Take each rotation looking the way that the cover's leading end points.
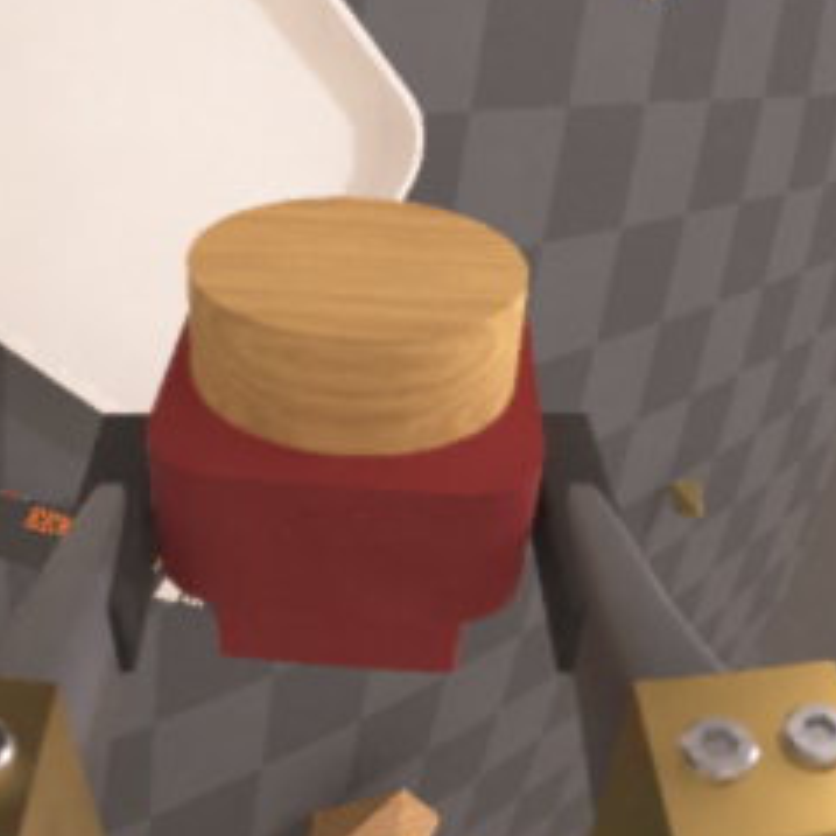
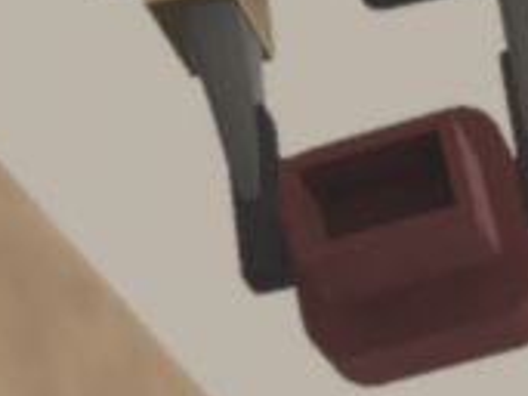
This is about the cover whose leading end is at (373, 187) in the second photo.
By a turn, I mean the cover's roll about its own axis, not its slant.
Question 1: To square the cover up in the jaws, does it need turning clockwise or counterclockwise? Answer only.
Counterclockwise
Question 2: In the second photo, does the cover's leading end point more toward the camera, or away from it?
Toward
